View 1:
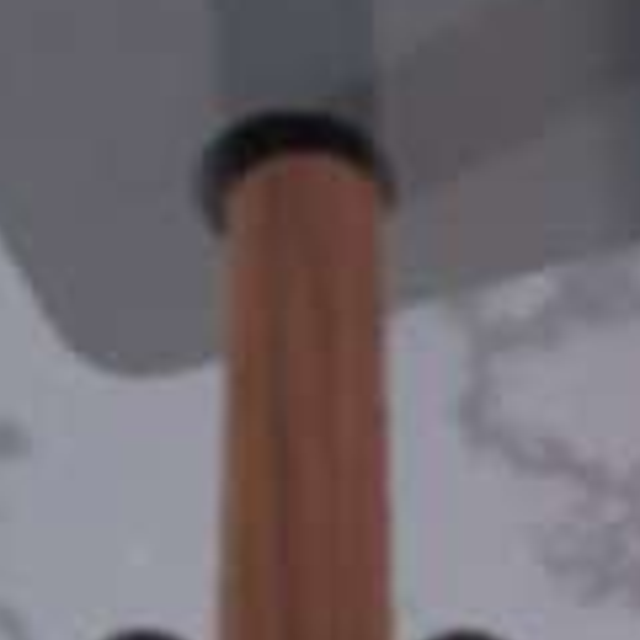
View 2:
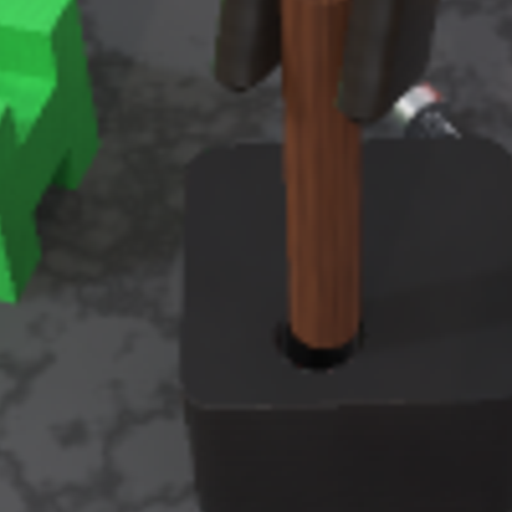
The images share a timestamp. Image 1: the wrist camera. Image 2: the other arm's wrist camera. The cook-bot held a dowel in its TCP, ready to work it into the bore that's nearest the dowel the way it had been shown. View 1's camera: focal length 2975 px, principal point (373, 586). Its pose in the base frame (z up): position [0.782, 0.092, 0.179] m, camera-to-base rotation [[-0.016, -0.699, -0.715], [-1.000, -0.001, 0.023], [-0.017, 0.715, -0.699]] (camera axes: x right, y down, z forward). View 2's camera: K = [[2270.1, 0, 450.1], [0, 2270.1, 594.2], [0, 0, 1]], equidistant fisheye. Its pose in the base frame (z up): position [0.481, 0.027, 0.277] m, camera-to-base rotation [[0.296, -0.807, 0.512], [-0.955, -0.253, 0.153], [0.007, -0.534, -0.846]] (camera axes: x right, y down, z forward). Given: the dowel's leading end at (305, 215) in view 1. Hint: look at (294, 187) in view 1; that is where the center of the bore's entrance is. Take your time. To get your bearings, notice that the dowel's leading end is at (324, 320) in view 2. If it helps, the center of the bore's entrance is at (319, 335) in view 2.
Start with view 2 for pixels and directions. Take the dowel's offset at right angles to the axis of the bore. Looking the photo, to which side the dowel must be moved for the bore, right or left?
Left
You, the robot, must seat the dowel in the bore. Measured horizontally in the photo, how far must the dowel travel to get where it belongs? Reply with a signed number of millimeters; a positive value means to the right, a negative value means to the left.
-1 mm
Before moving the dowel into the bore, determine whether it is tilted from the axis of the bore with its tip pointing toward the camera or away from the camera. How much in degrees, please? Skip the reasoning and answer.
away, 1°
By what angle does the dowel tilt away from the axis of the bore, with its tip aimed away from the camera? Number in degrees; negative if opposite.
+1
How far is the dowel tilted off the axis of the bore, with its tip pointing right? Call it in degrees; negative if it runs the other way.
-2
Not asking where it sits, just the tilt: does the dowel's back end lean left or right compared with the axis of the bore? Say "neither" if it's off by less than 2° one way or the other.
neither
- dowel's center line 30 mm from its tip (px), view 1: (304, 557)
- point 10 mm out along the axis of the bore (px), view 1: (288, 289)
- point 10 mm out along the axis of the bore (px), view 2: (316, 289)
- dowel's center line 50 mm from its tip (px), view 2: (321, 65)
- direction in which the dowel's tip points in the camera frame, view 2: [-0.04, 0.52, 0.85]
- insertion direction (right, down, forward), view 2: [-0.01, 0.53, 0.85]
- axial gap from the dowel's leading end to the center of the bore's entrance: 3 mm
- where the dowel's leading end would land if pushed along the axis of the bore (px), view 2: (325, 335)
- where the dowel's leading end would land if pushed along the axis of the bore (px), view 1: (307, 183)
